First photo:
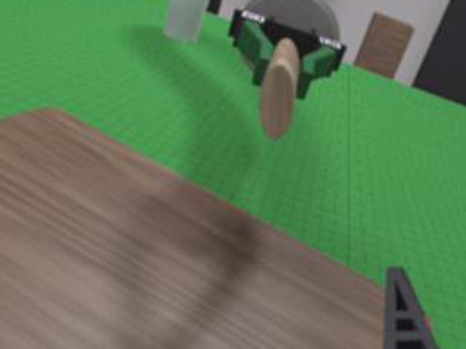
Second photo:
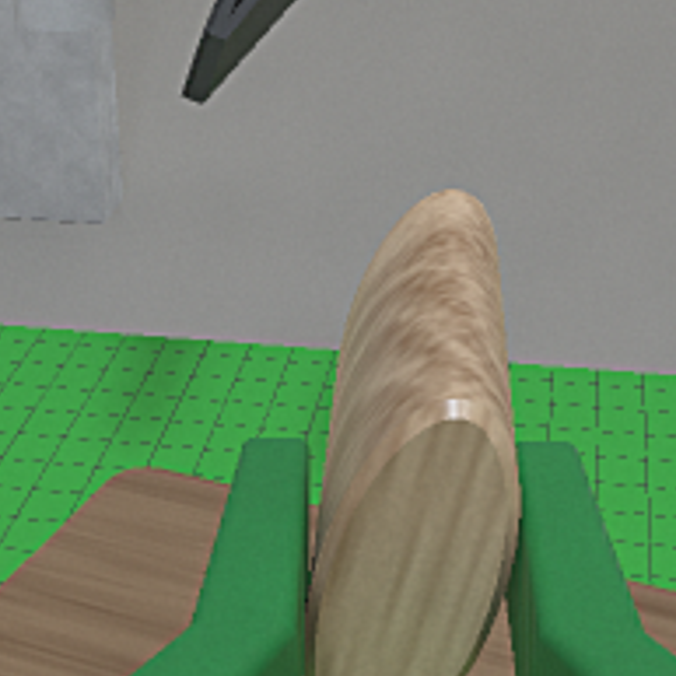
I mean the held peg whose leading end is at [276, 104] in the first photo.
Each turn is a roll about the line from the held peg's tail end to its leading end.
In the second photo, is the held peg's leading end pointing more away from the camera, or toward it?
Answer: away
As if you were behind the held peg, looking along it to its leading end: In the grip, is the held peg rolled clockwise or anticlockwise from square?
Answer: clockwise
